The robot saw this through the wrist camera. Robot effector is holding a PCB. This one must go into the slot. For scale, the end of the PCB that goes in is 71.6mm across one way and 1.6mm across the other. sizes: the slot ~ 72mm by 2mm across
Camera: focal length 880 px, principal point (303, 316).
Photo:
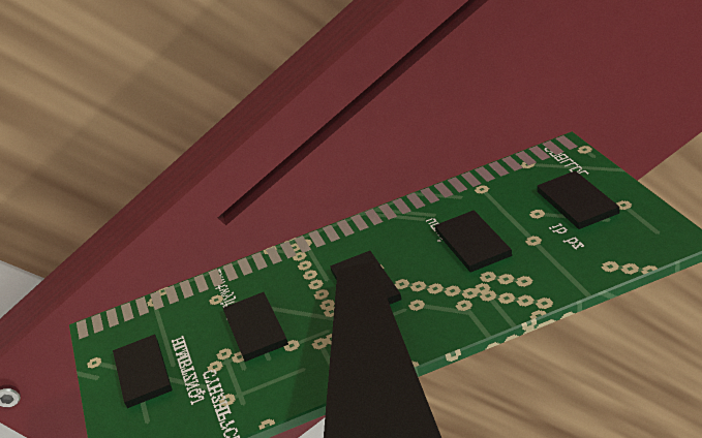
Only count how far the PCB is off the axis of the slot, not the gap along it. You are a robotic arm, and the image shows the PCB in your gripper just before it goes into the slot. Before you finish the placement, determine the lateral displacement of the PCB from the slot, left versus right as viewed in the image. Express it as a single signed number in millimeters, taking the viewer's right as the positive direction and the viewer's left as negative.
-16 mm
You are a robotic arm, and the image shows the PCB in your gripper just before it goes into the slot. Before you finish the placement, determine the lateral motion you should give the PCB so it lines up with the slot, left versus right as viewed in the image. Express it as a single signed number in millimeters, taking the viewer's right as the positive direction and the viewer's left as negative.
+16 mm
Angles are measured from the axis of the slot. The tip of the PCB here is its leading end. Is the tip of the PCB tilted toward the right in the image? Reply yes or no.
no
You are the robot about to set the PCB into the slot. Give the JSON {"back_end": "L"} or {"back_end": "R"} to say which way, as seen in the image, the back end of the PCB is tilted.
{"back_end": "R"}
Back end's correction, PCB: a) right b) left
b
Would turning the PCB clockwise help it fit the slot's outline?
No.
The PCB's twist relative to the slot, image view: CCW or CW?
CW
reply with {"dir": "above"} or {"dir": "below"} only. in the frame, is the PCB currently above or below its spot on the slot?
{"dir": "below"}
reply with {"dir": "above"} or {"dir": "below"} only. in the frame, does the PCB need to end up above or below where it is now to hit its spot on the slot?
{"dir": "above"}
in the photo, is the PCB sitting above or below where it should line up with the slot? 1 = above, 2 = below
2
